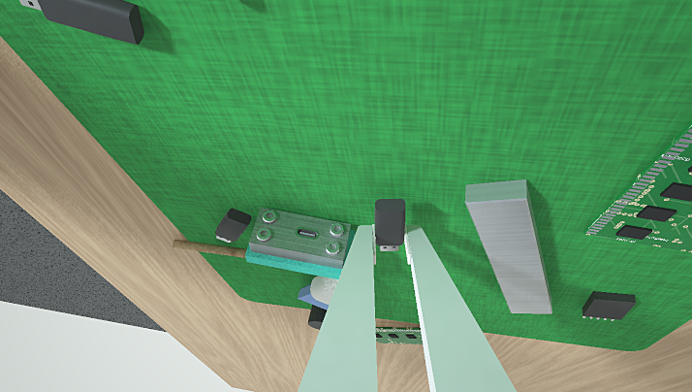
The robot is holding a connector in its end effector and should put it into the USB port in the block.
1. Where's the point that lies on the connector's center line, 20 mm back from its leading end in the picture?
(389, 222)
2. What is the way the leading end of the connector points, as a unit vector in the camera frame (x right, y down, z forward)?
[0.03, 0.59, 0.81]
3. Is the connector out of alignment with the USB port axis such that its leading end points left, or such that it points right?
right
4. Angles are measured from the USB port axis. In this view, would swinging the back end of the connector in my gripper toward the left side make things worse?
Yes
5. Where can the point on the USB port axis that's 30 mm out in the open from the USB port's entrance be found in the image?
(305, 197)
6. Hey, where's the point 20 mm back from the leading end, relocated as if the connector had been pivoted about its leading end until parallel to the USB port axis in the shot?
(396, 226)
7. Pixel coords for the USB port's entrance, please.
(307, 233)
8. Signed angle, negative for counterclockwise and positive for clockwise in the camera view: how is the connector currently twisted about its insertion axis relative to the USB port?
-10°
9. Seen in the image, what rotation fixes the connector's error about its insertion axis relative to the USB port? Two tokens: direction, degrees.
clockwise 10
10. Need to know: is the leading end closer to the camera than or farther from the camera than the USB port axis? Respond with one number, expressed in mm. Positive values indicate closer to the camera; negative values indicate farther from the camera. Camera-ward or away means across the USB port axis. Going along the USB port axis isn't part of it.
+6
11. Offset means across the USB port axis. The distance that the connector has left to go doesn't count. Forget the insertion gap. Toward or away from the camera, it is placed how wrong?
Too much toward the camera
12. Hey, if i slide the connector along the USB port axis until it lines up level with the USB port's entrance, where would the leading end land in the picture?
(387, 255)
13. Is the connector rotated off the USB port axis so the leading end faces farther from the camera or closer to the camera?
closer
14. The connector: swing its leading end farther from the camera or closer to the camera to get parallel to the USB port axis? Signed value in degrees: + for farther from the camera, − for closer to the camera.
+5
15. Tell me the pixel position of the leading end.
(389, 248)
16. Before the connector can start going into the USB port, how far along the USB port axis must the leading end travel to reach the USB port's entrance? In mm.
6 mm
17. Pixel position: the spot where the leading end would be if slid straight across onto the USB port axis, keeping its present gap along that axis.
(307, 226)
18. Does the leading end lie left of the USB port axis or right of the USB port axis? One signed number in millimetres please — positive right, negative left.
+36
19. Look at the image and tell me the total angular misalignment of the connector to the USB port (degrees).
9
